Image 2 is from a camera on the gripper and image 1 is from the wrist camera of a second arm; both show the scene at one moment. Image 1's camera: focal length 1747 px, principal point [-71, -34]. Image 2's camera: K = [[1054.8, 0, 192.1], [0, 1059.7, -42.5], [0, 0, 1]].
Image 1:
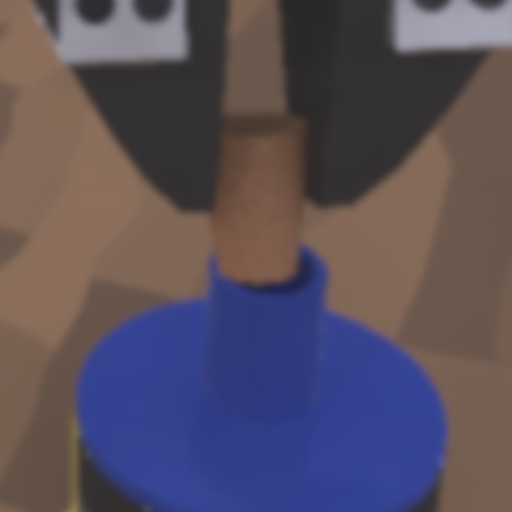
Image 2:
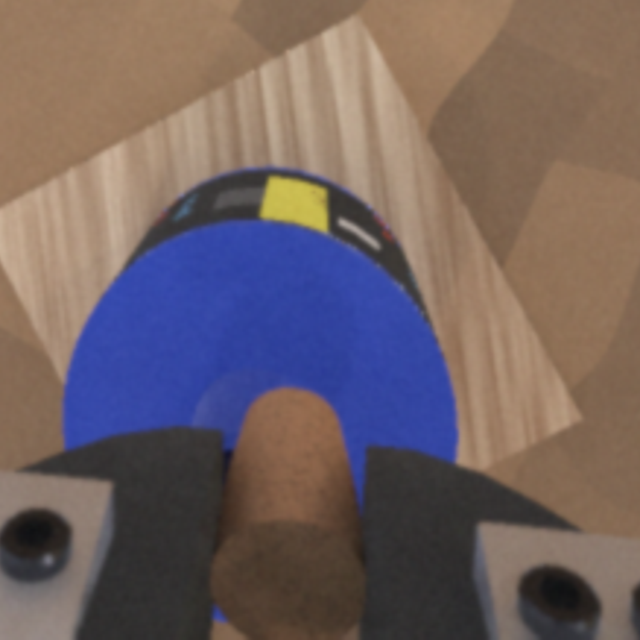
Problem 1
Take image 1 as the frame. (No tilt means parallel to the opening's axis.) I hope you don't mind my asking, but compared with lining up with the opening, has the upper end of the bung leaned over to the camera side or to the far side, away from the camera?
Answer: Far side

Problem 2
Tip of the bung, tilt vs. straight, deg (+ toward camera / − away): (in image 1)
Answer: 16°

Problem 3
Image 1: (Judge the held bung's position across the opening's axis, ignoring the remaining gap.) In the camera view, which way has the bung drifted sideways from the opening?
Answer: To the left

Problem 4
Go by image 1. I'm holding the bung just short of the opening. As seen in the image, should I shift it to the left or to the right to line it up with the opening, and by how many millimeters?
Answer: To the right, 1.8 mm

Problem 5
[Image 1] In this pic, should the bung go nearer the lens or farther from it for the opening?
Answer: Farther

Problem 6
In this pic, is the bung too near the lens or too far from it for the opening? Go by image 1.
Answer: Too near
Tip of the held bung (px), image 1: [256, 270]
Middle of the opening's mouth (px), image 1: [268, 267]
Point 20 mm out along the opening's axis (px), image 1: [275, 163]
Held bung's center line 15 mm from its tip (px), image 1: [254, 177]
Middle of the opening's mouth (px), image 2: [245, 507]
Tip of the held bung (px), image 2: [291, 429]
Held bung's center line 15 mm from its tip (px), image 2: [289, 522]
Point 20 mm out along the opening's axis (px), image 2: [233, 592]
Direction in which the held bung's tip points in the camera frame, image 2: [0.11, -0.25, 0.96]
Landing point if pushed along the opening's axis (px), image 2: [293, 399]
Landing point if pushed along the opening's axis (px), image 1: [253, 321]
